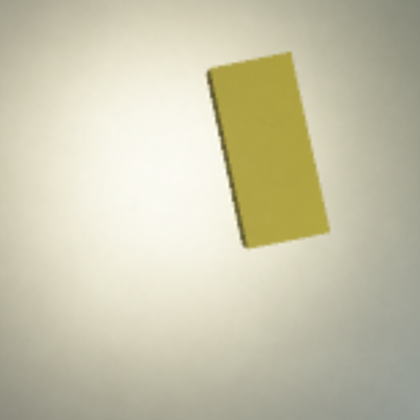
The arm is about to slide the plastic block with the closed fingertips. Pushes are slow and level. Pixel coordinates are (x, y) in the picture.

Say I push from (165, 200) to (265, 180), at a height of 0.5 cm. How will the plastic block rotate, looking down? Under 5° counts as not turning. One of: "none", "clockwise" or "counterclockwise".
counterclockwise
